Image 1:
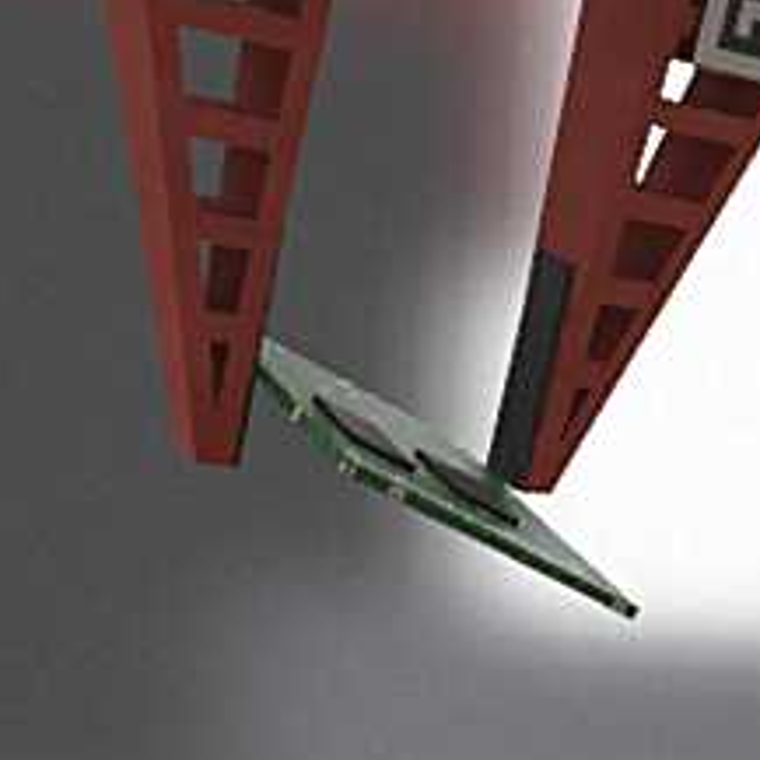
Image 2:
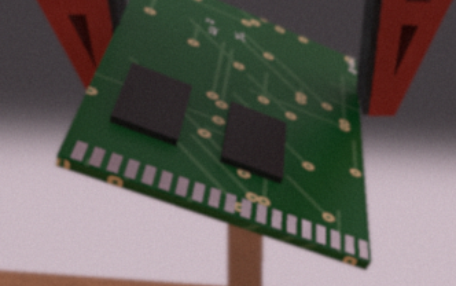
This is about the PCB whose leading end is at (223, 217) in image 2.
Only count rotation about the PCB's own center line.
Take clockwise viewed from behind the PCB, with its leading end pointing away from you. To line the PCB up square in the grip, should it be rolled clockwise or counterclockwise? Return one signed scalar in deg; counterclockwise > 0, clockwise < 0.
-19
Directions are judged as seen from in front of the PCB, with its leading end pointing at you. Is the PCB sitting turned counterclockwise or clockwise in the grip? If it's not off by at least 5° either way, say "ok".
Clockwise
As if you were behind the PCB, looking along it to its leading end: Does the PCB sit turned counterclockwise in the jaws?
Yes
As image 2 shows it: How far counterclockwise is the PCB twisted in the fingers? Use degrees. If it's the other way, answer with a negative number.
-19
